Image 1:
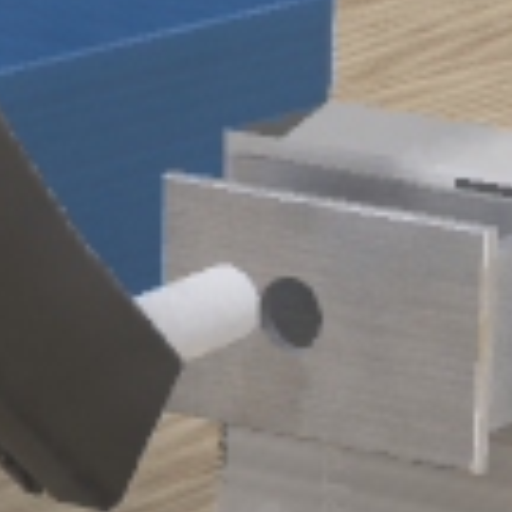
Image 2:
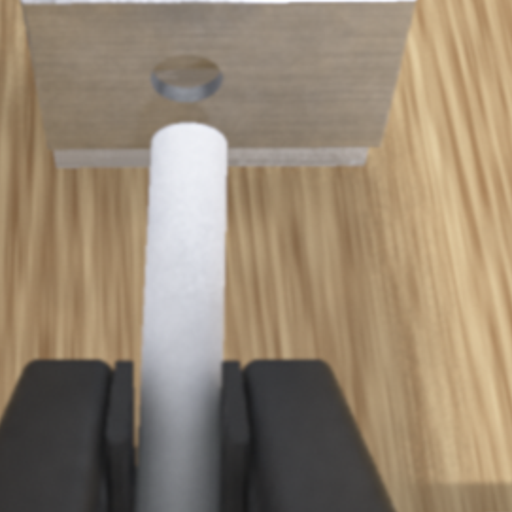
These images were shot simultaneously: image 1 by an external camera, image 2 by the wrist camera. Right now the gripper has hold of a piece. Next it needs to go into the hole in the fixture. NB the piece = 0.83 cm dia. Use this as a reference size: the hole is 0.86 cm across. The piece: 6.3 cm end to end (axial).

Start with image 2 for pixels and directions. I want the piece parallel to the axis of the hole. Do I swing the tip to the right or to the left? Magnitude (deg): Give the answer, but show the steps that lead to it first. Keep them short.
Tip at (189, 144)
30 mm back along its center line: (181, 398)
If it were straight, that would be at (190, 390)
The difference has a component of 9.9 px to the left
At about 10.01 px/mm, that's 9.9 / 10.01 = 1.0 mm
Its rear end leans asin(1.0 / 30) = 2° that way, so its tip points to the right
Answer: left, 2 deg
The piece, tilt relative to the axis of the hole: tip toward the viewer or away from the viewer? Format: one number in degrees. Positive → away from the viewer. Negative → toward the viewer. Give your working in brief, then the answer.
If it were straight, the piece would be seen about 53° from end-on
It's seen about 57° from end-on
Its rear end leans 57 - 53 = 4° away from the viewer, so its tip points toward the viewer
Answer: -4
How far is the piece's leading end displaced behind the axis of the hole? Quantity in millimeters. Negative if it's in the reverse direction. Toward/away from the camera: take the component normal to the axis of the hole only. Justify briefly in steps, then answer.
Image 2: tip at (189, 144), hole at (186, 79)
Image 1: tip at (228, 302), hole at (290, 314)
Let g be the gap along the axis, d the offset away from image 2's camera, and s the offset to the right in image 2
s ≈ 0.2 mm
In image 2 it looks 7.1 mm out along the axis: 0.77 g + 0.64 d = 7.1
In image 1 it looks -3.4 mm across the axis (down is positive): 0.92 d + 0.4 s = -3.4
Solving: g = 12.4 mm, d = -3.8 mm
Answer: -3.8
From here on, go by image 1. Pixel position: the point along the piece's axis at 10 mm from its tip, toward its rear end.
(172, 324)
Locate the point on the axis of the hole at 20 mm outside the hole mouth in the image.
(185, 348)
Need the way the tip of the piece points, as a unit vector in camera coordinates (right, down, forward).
[0.62, -0.35, 0.70]
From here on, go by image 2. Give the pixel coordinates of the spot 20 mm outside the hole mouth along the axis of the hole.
(187, 221)
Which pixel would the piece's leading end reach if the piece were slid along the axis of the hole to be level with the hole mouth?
(188, 57)
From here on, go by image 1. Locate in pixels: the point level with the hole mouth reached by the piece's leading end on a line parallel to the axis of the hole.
(292, 281)
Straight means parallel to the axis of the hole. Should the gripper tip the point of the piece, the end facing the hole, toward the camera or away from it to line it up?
Away from it
